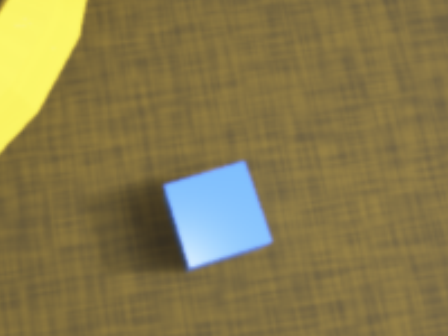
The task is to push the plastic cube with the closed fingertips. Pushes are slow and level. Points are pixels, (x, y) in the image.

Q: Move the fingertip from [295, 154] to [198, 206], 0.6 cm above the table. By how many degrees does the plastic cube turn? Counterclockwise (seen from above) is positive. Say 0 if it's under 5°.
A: 42
